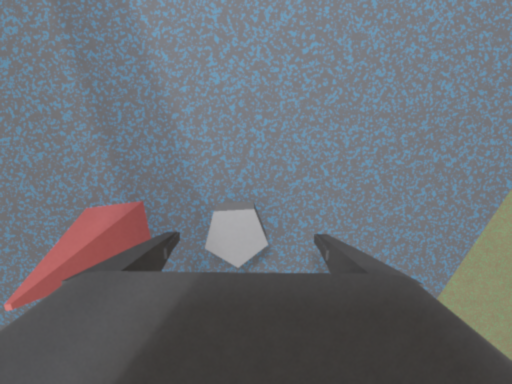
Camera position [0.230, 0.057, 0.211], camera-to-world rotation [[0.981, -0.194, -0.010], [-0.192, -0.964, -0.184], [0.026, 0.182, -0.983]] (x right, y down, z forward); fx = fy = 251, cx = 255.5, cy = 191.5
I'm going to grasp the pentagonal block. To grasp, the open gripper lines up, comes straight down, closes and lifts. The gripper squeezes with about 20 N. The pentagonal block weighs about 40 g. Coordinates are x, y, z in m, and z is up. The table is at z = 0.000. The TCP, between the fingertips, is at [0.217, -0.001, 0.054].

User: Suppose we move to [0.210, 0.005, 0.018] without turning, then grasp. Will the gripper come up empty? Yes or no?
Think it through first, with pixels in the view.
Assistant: Open fingertips: [182, 214] and [293, 216]
Their height above the table: 0.018 m
Way in: clear.
The fingers overlap it by 0.009 m from their tips.
Width at the pads: 0.036 m
Once gripped, the pads press on it about 20° from head-on.
Weight: about 40 g
Center of mass: [236, 230], 0.014 m horizontally from the middle of where it's gripped
The pads can hold that.
Answer: No

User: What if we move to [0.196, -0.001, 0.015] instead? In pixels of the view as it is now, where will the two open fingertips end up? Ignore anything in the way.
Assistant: [167, 223] and [276, 225]

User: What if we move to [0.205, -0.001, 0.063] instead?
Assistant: [157, 244] and [298, 246]

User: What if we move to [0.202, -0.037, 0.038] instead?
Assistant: [179, 277] and [296, 278]

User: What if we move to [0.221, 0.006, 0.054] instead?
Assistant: [182, 224] and [317, 227]

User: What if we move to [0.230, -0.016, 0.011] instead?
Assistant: [214, 231] and [319, 232]

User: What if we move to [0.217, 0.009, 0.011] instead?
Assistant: [191, 205] and [298, 207]

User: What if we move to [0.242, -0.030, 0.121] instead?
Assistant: [211, 347] and [421, 348]

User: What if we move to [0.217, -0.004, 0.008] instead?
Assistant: [196, 220] and [300, 221]
